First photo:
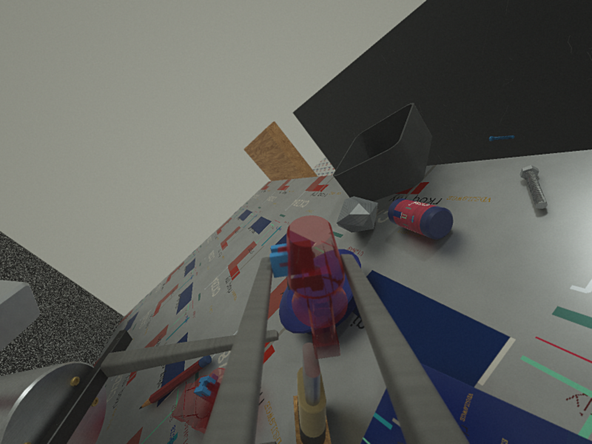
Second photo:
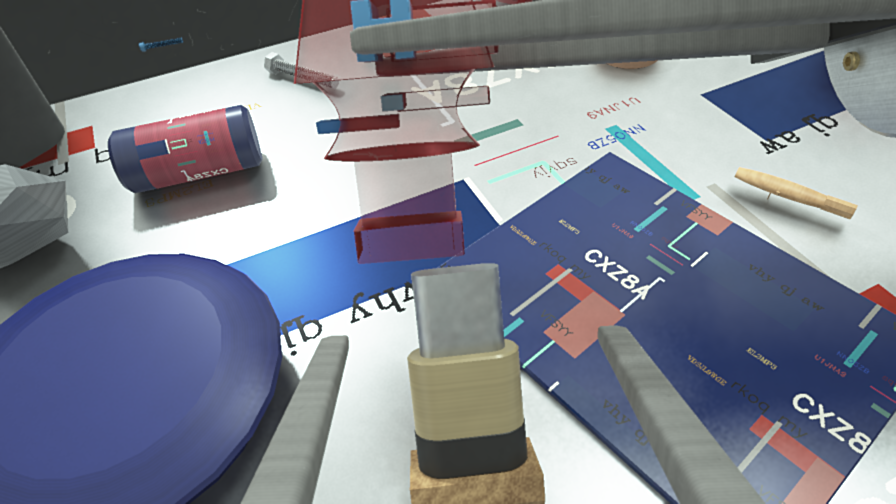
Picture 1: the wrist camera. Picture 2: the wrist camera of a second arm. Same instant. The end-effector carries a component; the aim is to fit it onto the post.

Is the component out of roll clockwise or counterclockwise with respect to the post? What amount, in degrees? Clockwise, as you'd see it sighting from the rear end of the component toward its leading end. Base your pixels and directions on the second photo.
Clockwise, 3°
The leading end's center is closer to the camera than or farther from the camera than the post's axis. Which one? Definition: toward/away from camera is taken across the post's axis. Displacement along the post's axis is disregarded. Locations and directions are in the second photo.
Farther
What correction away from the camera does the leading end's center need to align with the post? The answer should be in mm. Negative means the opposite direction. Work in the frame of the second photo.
-9.5
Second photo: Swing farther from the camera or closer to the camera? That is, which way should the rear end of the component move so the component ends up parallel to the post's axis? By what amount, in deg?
Farther, 7°
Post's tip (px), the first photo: (310, 358)
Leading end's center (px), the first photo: (324, 337)
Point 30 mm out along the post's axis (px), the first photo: (310, 315)
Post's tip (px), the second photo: (454, 269)
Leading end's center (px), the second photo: (412, 252)
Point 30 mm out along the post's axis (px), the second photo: (443, 151)
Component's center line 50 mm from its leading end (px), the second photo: (392, 59)
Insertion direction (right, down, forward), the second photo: [0.10, 0.98, 0.17]
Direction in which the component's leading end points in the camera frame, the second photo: [0.08, 0.95, 0.30]
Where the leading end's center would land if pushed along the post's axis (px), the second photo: (413, 266)
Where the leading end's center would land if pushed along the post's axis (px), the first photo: (324, 342)
